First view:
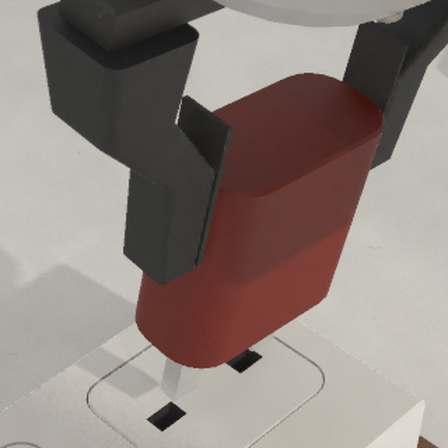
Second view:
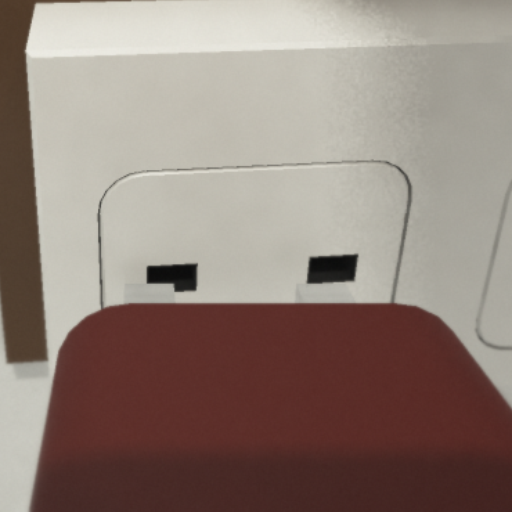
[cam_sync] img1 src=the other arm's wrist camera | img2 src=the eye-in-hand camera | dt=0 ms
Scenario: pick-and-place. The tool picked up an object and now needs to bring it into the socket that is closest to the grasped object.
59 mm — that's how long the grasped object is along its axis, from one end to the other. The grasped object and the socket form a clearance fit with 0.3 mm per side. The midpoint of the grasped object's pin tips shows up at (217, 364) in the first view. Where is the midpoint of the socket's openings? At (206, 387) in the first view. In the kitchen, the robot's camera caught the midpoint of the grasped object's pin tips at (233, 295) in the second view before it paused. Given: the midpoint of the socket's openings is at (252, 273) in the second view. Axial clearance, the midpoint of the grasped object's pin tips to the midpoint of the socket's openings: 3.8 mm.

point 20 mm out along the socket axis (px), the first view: (207, 314)
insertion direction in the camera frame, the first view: [0.03, 0.77, 0.64]
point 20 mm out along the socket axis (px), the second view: (297, 389)
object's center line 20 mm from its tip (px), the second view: (260, 401)
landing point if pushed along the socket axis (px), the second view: (227, 276)
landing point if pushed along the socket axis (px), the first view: (217, 377)
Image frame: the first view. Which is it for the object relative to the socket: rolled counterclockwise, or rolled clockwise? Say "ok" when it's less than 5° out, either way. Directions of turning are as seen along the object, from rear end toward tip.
ok
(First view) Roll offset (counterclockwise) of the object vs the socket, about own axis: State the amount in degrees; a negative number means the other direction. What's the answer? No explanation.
-0.7
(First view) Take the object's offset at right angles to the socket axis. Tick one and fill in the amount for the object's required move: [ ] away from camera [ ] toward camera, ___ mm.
Toward camera, 2.7 mm
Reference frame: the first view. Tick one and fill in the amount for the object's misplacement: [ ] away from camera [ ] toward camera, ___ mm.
Away from camera, 2.7 mm
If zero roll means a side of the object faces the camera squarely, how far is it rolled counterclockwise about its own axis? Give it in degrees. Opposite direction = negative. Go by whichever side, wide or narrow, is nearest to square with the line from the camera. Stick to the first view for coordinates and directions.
-33.6
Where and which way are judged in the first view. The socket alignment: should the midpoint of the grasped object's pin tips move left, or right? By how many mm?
2.1 mm left
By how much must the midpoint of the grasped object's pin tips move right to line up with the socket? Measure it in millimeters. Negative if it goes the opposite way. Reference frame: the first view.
-2.1
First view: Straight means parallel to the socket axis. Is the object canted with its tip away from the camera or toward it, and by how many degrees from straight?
Tip away from the camera, 1.9°
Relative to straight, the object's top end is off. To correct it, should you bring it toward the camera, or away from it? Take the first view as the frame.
away
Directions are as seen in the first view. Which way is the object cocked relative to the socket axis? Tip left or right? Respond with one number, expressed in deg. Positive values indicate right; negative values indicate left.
-9.1
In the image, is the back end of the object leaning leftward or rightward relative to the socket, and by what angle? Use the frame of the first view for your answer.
Rightward, 9.1°
